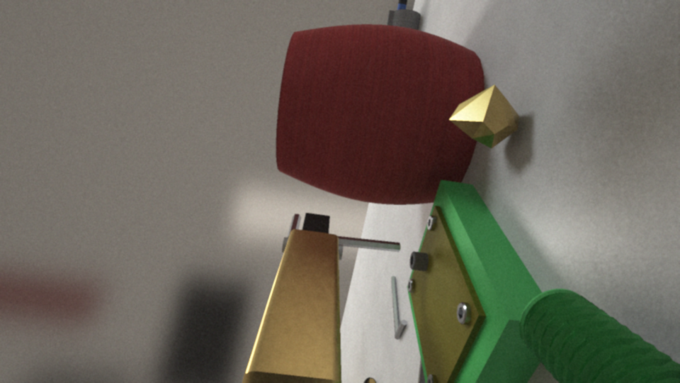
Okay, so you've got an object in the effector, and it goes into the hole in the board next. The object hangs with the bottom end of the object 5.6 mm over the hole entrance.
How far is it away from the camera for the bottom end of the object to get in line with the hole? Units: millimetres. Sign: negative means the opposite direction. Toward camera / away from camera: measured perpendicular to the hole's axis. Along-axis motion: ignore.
-1.1
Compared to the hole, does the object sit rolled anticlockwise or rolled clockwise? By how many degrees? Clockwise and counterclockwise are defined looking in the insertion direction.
Hard to tell from this view: somewhere between 13.0° clockwise and 36.0° anticlockwise. A closer look or another angle would help.
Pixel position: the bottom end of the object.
[399, 247]
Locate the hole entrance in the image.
[411, 260]
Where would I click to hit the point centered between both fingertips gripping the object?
[314, 235]
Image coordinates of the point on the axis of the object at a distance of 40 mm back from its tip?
[308, 237]
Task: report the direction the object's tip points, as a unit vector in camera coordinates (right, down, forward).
[0.99, 0.11, 0.04]
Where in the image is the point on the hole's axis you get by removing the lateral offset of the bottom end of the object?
[399, 258]
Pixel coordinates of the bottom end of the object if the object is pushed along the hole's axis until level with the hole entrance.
[412, 249]
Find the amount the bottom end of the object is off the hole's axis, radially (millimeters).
5.0 mm
